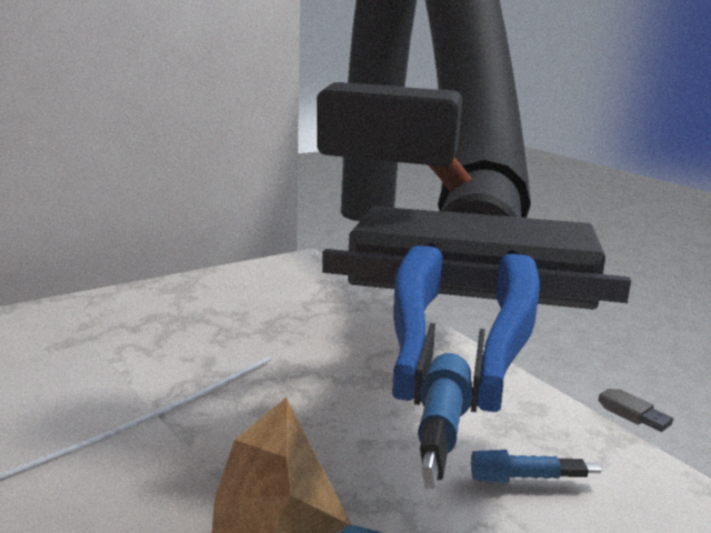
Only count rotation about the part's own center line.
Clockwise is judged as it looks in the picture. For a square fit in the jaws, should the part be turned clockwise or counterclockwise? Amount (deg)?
12.9° clockwise

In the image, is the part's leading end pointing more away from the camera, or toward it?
toward

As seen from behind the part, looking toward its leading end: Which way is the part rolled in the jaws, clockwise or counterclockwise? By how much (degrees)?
12.9° clockwise
